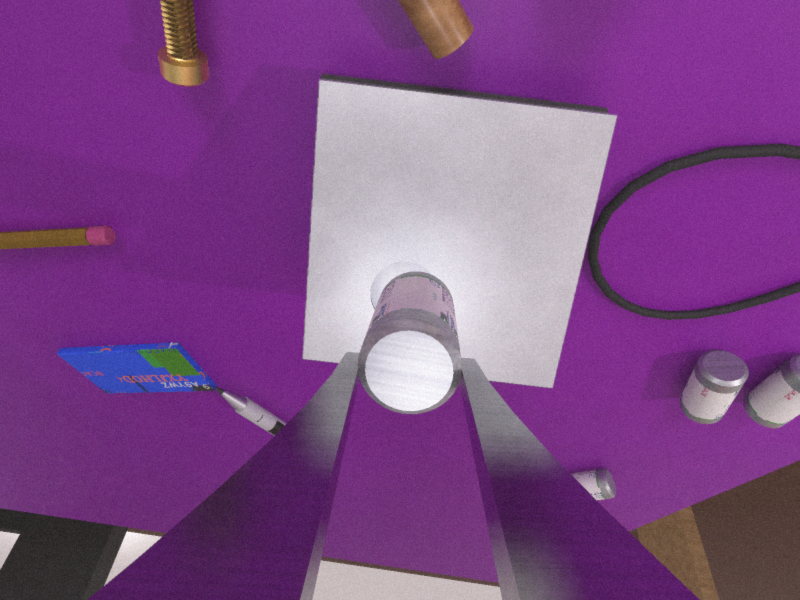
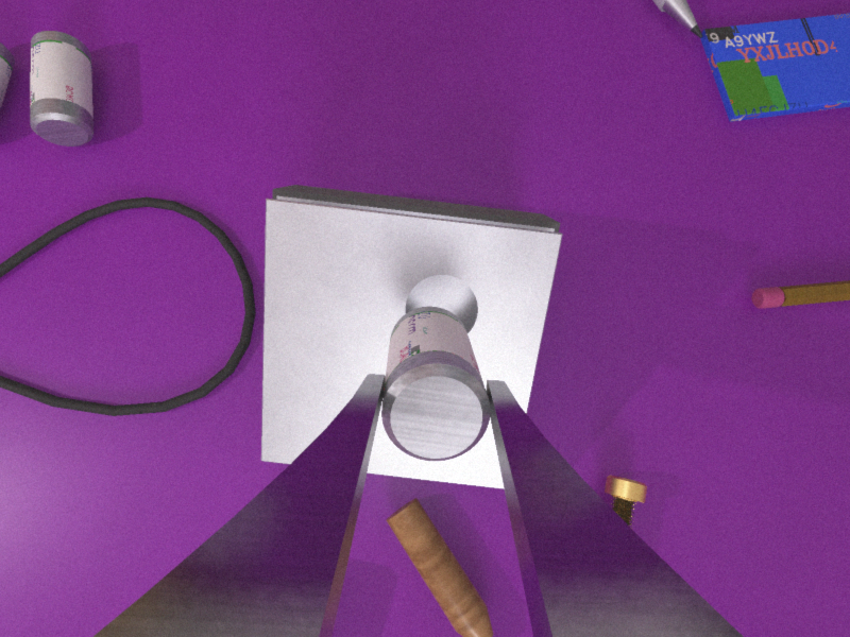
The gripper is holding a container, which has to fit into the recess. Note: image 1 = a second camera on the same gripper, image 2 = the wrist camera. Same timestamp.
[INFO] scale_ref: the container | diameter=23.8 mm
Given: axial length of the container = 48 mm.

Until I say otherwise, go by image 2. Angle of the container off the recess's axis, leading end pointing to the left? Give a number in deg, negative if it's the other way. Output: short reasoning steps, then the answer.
Leading end at [429, 342]
30 mm back along its center line: [433, 383]
If it were straight, that would be at [427, 383]
The difference has a component of 5.6 px to the right
At about 4.04 px/mm, that's 5.6 / 4.04 = 1.4 mm
Its rear end leans asin(1.4 / 30) = 3° that way, so its leading end points to the left
=> 3

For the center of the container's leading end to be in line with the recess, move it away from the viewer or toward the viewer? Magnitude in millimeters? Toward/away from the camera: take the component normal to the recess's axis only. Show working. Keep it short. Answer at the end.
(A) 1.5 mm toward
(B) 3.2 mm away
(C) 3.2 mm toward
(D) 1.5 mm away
Image 2: leading end at [429, 342], recess at [441, 310]
Image 1: leading end at [416, 306], recess at [404, 294]
Let g be the gap along the axis, d the offset away from image 2's camera, and s the offset to the right in image 2
s ≈ -4.1 mm
In image 2 it looks 9.5 mm out along the axis: 0.28 g + 0.96 d + 0.04 s = 9.5
In image 1 it looks 3.4 mm out along the axis: 0.28 g - 0.96 d + 0.04 s = 3.4
Solving: g = 23.6 mm, d = 3.2 mm
=> C

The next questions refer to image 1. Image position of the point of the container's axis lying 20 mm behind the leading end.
[413, 328]

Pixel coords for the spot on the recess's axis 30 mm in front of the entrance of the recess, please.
[403, 322]

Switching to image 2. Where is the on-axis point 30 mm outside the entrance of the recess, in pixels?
[442, 339]

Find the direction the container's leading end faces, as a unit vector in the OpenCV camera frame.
[-0.02, -0.31, 0.95]

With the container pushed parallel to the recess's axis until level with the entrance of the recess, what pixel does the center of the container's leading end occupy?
[429, 319]

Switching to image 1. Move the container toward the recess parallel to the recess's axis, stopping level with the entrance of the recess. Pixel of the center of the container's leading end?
[415, 286]
